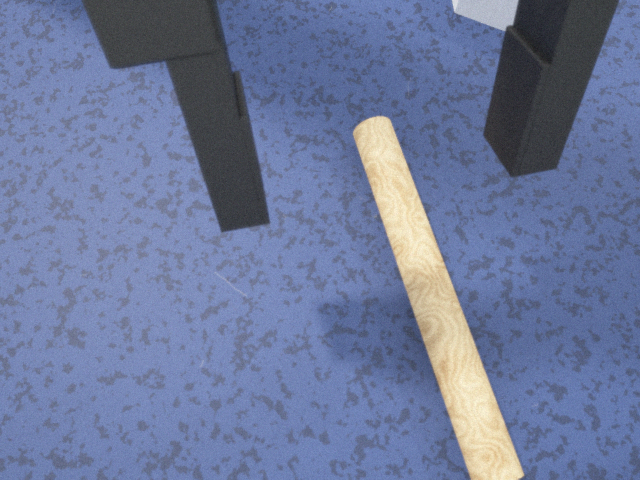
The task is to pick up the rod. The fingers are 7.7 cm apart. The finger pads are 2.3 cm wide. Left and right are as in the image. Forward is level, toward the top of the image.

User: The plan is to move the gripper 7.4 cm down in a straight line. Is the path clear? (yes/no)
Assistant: no
